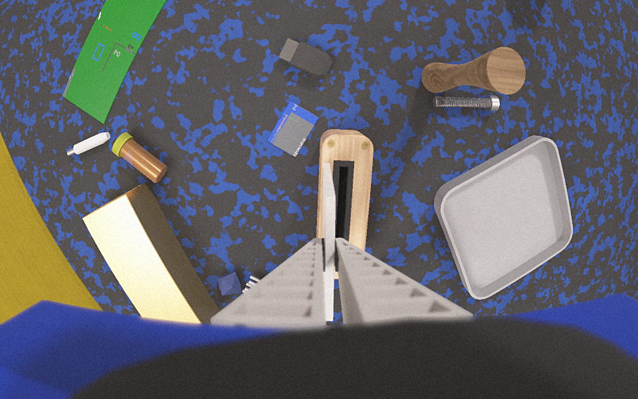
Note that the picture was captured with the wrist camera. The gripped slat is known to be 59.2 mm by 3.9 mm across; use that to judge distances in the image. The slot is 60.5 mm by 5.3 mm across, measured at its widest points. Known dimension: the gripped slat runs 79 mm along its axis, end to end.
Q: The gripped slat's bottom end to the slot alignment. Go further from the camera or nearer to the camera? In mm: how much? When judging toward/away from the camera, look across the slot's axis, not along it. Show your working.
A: Leading end at (326, 208), slot at (341, 212)
Gap along the axis ≈ 1.8 mm
Pushed straight in, it lands at (325, 207)
Its miss has a component of 8.3 px nearer to the camera
Scale that way ≈ 1.46 px/mm
Offset = 8.3 / 1.46 = 5.7 mm
=> Further, 5.7 mm
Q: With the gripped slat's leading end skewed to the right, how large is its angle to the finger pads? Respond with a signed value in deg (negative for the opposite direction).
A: 0
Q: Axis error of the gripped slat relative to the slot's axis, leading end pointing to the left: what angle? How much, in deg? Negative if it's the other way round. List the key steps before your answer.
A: Leading end at (326, 208)
50 mm back along its center line: (328, 238)
If it were straight, that would be at (331, 240)
The difference has a component of 2.5 px to the left
At about 2.0 px/mm, that's 2.5 / 2.0 = 1.2 mm
Its tail end leans asin(1.2 / 50) = 1° that way, so its leading end points to the right
=> -1
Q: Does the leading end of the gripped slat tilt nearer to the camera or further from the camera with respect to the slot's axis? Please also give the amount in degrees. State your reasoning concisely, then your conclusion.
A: Leading end at (326, 208)
50 mm back along its center line: (328, 238)
If it were straight, that would be at (331, 240)
The difference has a component of 2.4 px nearer to the camera
At about 1.82 px/mm, that's 2.4 / 1.82 = 1.3 mm
Its tail end leans asin(1.3 / 50) = 1° that way, so its leading end points further from the camera
=> Further, 1°
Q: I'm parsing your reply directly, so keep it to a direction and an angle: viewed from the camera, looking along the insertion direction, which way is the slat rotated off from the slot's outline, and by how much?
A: counterclockwise 2°
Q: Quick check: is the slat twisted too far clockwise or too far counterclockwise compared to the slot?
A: counterclockwise
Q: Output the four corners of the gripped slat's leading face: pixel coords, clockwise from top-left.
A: (323, 162), (329, 162), (328, 250), (322, 250)
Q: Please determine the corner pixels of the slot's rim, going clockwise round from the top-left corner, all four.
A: (339, 166), (348, 167), (342, 254), (334, 254)
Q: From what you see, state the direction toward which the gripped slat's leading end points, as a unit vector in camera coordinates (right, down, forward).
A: [0.00, -0.27, 0.96]
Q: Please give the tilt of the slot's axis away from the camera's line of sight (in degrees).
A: 20°
